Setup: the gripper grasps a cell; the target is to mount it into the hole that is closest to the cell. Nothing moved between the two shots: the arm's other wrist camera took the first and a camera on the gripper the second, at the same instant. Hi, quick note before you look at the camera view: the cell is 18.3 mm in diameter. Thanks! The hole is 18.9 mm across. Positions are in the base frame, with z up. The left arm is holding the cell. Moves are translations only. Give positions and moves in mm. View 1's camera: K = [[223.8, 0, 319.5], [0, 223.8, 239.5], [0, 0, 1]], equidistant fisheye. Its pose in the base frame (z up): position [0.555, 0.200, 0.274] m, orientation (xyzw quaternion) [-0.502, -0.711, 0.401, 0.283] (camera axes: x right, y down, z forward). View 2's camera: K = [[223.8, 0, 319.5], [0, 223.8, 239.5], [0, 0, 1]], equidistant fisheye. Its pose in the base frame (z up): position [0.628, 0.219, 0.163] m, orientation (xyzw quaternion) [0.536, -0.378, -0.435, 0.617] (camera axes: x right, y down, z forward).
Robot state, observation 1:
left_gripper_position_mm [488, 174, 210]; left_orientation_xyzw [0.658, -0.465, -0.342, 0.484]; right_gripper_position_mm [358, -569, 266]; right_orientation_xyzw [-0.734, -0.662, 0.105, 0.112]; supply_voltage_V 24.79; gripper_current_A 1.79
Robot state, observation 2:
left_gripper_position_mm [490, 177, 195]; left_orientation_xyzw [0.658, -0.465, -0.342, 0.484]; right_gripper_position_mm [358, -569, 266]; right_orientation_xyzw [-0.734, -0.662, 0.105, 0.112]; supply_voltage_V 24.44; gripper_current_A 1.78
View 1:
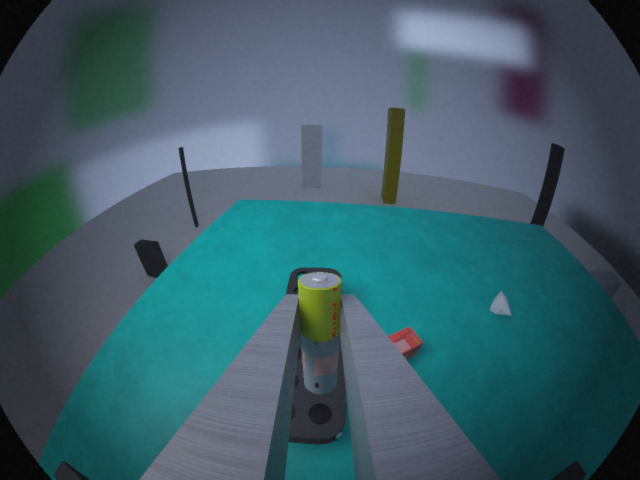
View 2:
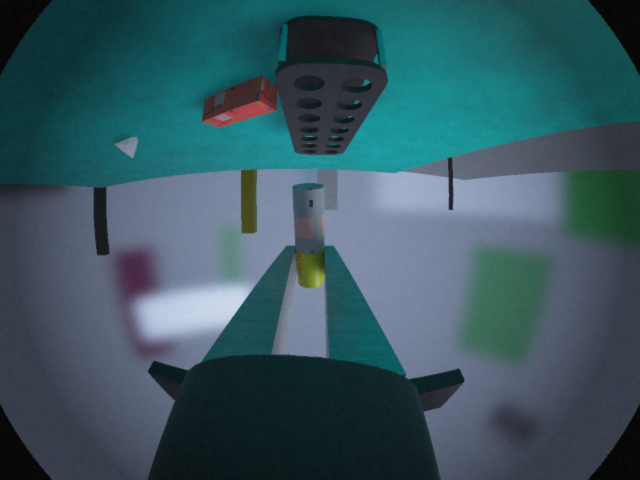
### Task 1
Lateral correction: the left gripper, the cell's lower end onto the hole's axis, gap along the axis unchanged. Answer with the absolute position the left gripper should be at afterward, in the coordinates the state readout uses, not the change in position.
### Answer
[493, 178, 195]
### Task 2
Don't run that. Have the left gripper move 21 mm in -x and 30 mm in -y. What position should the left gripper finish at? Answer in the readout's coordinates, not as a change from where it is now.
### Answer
[469, 147, 195]
